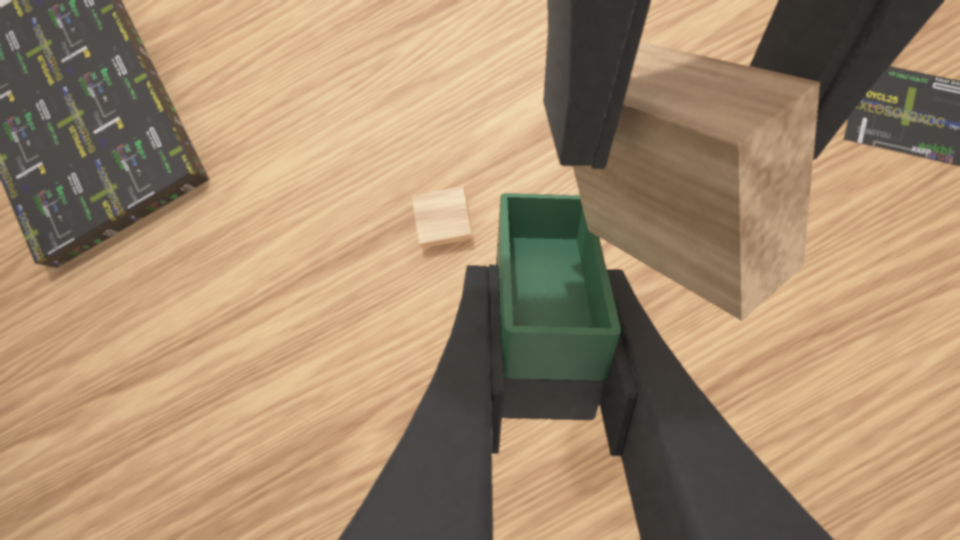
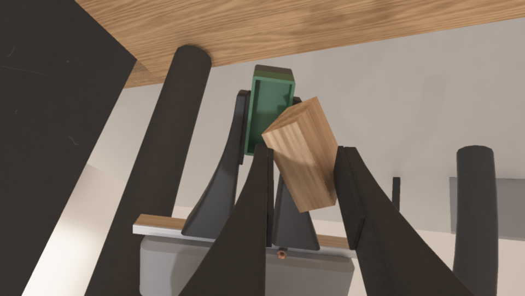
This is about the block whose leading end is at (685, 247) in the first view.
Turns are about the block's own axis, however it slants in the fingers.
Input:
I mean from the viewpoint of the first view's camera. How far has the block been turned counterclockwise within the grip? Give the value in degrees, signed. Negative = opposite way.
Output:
29
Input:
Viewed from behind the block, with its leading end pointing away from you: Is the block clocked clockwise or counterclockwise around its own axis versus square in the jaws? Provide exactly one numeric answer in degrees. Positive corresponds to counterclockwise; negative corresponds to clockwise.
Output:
29
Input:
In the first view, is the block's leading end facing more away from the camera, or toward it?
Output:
Away
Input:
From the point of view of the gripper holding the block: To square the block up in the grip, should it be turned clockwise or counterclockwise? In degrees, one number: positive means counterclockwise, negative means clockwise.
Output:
-29
